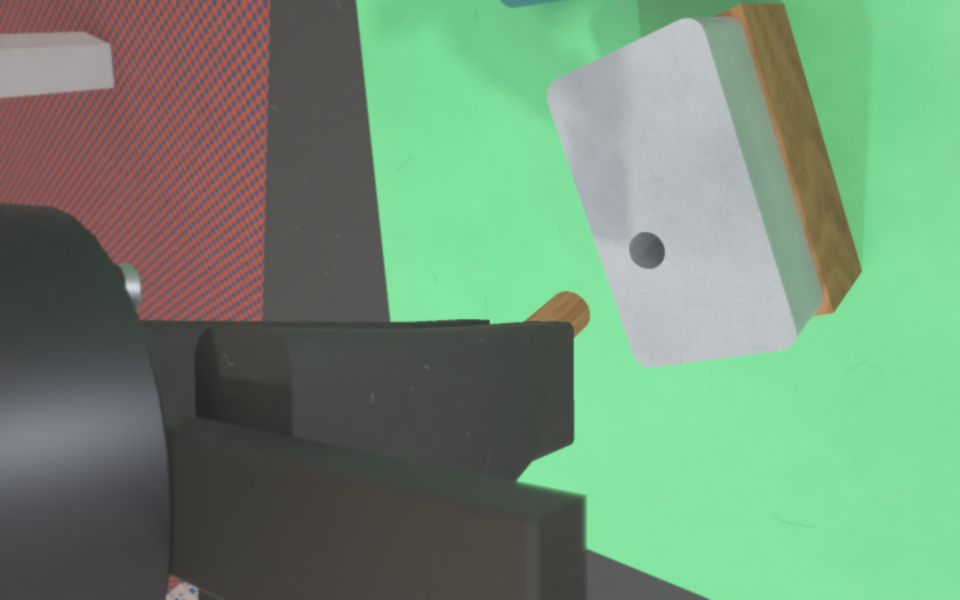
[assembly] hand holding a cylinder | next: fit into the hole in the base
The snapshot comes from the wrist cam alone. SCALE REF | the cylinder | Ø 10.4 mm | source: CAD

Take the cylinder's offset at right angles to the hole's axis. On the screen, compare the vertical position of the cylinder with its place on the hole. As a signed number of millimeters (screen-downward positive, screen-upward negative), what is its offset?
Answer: +3.0 mm
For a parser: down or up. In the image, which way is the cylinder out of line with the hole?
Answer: down
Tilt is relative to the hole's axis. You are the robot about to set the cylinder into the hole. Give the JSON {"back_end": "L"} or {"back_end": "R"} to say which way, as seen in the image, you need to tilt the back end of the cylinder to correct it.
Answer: {"back_end": "L"}
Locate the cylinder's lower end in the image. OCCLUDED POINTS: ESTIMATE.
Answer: (571, 310)
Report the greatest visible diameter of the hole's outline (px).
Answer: 39 px
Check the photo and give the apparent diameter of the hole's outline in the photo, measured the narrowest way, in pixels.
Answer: 35 px
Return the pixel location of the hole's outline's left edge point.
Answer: (628, 246)
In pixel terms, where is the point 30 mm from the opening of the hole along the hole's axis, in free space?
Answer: (596, 281)
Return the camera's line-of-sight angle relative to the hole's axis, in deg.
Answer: 29°
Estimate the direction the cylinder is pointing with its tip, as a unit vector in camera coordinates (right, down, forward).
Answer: [0.52, -0.37, 0.77]
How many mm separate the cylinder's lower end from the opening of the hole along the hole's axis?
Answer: 43.1 mm
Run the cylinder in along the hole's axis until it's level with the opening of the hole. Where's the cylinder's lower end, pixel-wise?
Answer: (647, 261)
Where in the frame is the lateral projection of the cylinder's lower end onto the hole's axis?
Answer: (570, 297)
